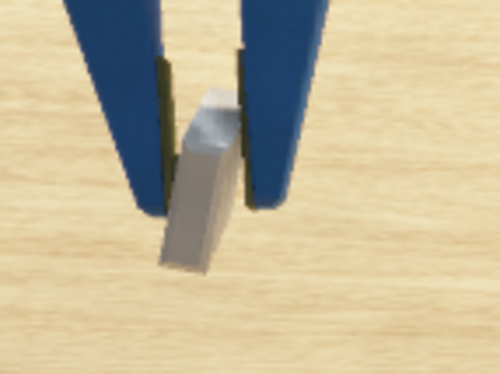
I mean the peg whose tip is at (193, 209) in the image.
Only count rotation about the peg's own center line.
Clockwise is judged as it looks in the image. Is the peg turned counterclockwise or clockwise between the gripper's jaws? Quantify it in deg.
Clockwise, 16°
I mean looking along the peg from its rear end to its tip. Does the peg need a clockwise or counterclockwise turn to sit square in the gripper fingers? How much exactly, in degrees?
Clockwise, 16°
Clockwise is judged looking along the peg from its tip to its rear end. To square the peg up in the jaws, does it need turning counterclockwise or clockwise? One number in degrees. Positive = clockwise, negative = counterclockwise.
-16
